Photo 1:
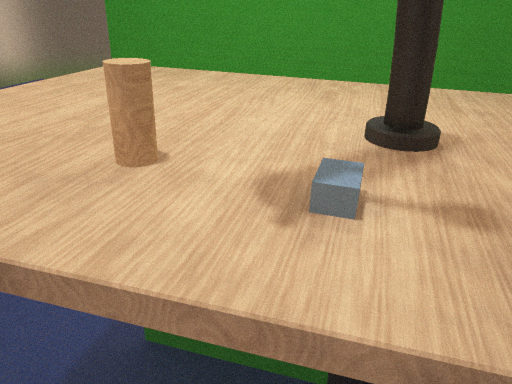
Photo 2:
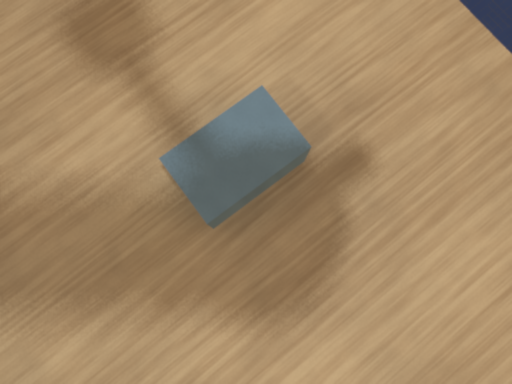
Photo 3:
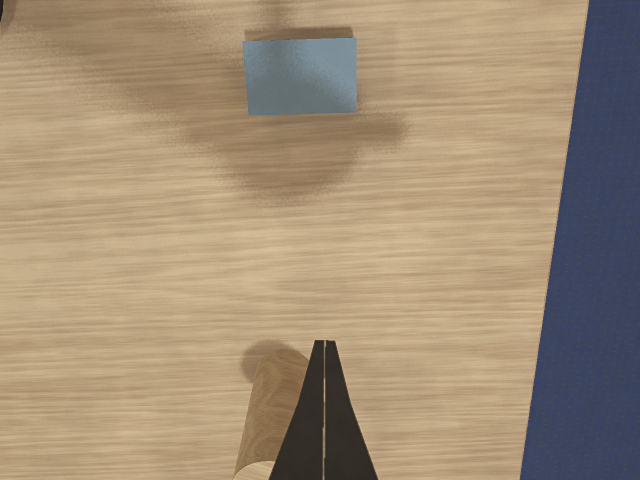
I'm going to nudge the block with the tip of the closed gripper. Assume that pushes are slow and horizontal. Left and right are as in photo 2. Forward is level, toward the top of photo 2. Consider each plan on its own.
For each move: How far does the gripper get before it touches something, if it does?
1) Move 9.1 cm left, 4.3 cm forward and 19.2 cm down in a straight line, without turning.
About 16.6 cm
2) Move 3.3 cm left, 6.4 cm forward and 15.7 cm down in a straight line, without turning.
About 16.0 cm
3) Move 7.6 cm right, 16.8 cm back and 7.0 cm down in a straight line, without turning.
All the way
